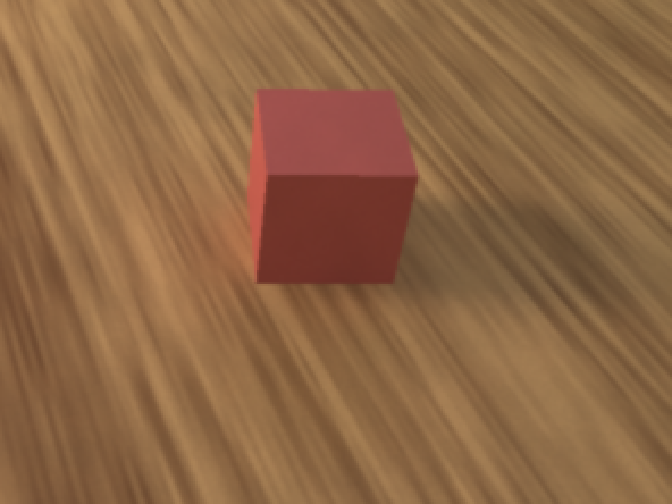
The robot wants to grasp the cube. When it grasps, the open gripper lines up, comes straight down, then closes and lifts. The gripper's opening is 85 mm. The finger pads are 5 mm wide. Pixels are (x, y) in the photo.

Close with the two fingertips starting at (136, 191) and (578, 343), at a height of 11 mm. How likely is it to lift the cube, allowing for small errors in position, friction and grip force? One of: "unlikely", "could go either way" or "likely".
unlikely
